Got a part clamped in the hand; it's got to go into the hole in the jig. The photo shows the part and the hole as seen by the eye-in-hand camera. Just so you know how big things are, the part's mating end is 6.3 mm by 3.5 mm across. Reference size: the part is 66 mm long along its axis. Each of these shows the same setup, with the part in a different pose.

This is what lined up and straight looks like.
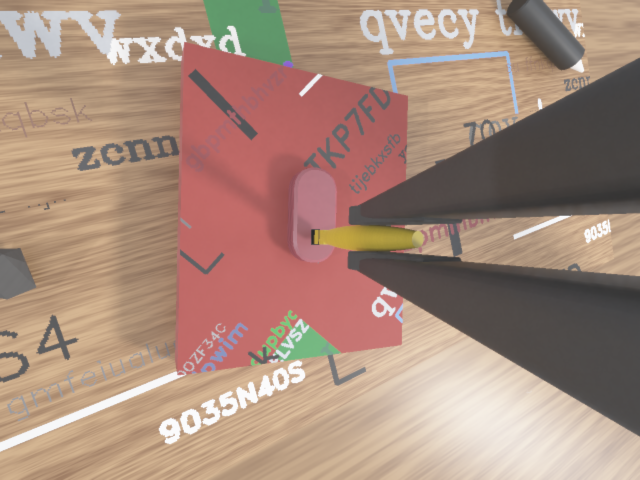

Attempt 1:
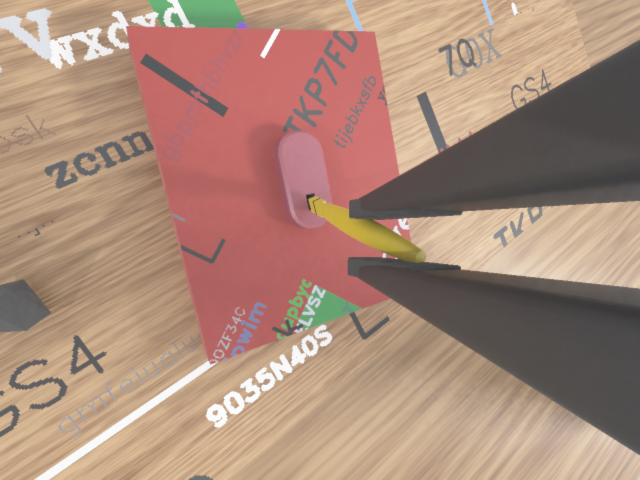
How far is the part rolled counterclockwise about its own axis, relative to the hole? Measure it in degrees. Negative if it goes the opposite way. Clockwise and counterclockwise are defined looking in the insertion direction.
11

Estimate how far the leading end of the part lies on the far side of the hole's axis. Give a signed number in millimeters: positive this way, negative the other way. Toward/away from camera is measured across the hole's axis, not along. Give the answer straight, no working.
-1

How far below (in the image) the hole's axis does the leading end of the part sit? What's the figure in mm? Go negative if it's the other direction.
1

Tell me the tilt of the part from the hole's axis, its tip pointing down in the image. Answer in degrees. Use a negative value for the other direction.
-18
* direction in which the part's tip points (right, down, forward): [-0.48, -0.32, 0.82]
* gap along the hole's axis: 2 mm

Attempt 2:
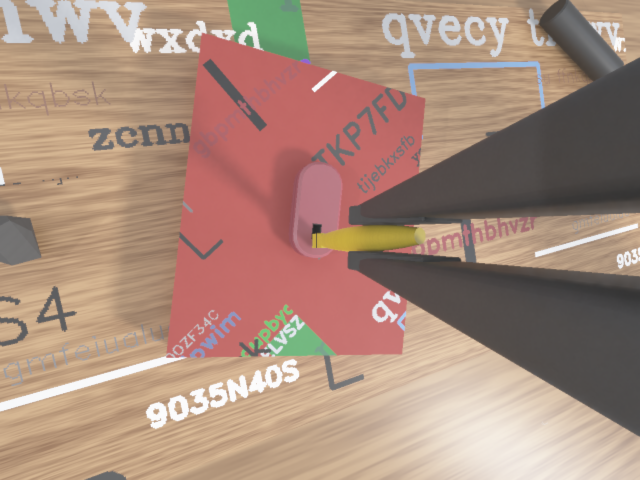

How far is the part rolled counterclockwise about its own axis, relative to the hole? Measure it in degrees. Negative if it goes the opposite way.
5

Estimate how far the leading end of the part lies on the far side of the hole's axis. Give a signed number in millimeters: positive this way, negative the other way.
-1

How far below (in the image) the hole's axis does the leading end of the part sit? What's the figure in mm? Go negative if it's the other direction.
4

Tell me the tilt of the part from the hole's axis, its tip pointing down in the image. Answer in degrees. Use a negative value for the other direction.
2
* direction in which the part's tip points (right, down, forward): [-0.45, 0.03, 0.89]
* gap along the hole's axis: 0 mm

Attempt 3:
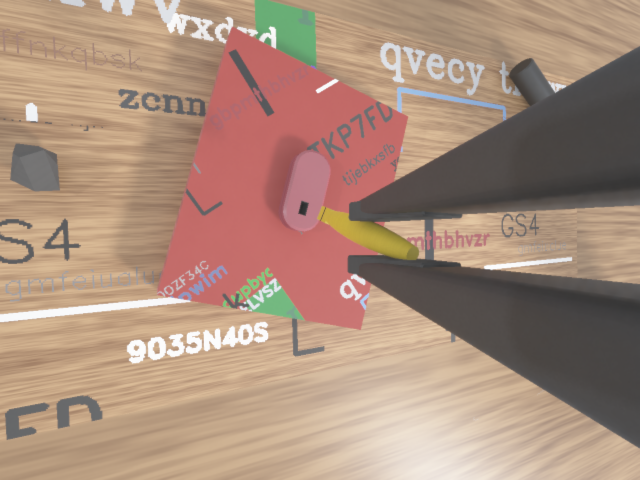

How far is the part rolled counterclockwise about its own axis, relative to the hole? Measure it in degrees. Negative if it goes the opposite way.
-3

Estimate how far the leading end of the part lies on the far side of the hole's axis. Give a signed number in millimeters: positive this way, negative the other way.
-3

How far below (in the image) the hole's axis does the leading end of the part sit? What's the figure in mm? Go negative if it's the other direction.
4

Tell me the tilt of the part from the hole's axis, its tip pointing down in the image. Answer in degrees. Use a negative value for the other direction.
-12
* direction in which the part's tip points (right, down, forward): [-0.38, -0.24, 0.90]
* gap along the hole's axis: 29 mm

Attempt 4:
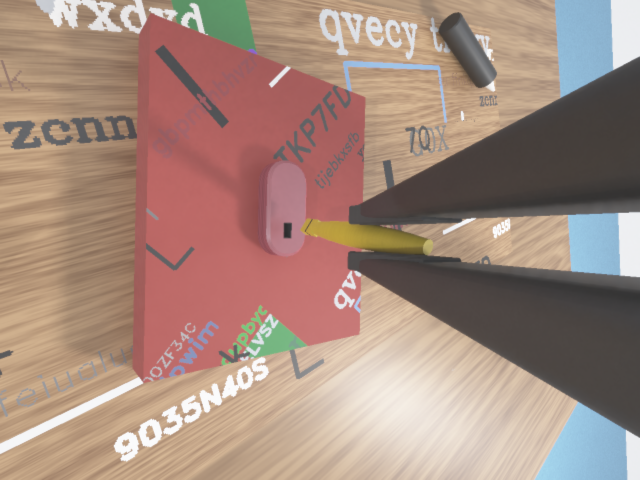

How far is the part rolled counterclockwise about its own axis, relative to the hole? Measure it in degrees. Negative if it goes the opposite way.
-31

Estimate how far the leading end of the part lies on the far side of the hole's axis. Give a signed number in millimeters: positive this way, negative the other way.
4

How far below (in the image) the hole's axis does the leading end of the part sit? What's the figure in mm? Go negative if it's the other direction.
-2

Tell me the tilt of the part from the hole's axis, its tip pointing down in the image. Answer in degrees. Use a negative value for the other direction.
-6
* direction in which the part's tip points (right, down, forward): [-0.56, -0.12, 0.82]
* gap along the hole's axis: 9 mm

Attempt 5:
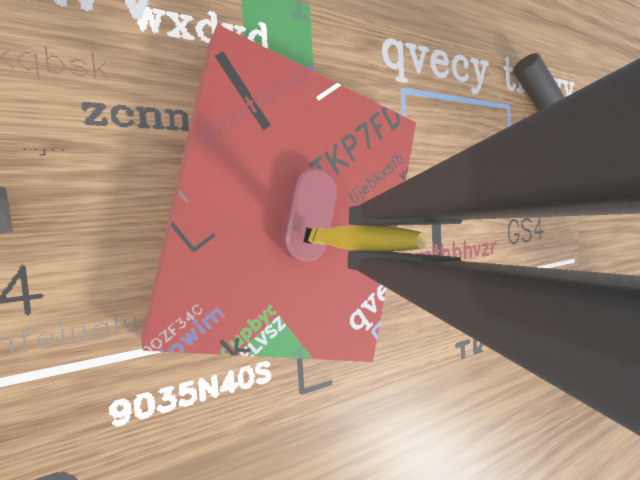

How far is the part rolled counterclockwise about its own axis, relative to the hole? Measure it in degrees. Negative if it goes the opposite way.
-11

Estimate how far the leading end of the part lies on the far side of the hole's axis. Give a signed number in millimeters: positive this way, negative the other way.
0

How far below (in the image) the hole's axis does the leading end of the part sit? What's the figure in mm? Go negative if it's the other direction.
0

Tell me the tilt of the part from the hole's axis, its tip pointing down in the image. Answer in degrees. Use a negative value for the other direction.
0
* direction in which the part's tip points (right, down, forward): [-0.48, -0.03, 0.88]
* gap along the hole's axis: 4 mm

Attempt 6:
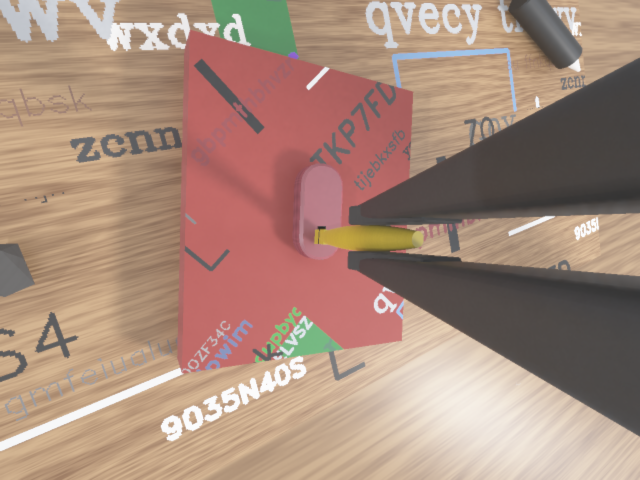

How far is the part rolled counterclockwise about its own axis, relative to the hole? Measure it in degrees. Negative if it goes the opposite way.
-3

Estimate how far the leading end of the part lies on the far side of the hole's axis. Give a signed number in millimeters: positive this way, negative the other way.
-2

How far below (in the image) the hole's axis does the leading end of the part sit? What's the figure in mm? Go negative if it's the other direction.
2

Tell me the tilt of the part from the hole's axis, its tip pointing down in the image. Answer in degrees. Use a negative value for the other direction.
2
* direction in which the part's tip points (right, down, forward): [-0.43, -0.02, 0.90]
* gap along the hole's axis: 0 mm

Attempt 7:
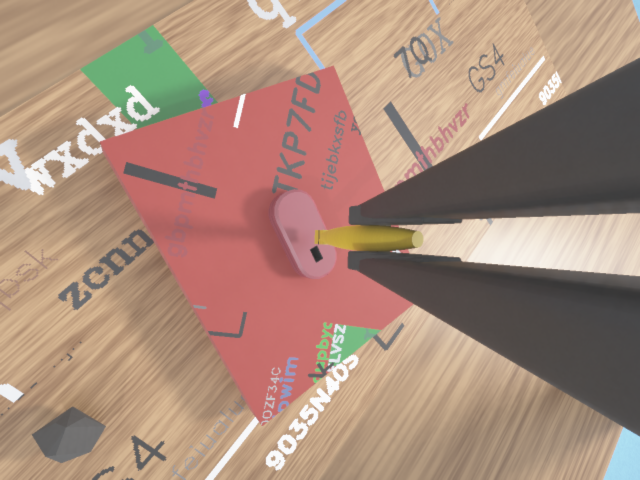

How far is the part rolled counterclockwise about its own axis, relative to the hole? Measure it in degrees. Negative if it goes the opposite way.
-28

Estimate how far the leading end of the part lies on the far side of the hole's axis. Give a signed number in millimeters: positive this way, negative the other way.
-2

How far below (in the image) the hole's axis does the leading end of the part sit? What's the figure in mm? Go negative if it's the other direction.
-8

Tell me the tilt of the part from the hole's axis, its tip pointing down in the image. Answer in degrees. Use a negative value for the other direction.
-2
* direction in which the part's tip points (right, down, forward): [-0.43, -0.02, 0.90]
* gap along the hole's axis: 6 mm
